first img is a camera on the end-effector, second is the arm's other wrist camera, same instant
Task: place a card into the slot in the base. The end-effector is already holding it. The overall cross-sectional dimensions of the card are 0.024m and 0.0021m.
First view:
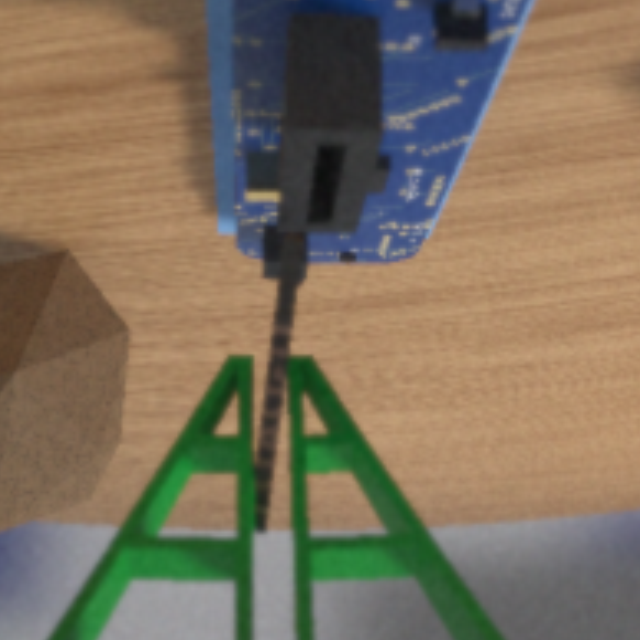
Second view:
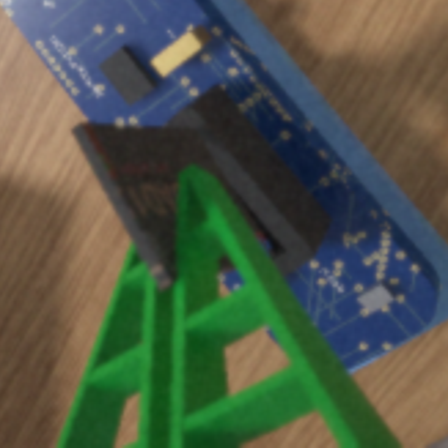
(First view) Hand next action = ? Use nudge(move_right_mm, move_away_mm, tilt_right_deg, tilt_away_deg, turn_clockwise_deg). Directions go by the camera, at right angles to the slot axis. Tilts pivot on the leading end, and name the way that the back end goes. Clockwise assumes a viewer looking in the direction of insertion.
nudge(3.3, -1.5, 6, -21, 1)
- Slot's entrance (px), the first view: (324, 187)
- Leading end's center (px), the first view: (295, 235)
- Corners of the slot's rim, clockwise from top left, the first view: (317, 143), (348, 144), (331, 224), (305, 223)
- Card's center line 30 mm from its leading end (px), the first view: (262, 487)
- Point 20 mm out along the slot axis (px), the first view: (323, 357)
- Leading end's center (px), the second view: (229, 194)
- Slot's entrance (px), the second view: (231, 198)
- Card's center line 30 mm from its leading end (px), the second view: (126, 203)
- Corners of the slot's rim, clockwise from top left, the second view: (175, 144), (189, 134), (287, 251), (272, 260)
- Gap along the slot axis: 5.4 mm
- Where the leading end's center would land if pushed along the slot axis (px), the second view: (239, 181)
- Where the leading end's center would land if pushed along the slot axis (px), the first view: (295, 191)
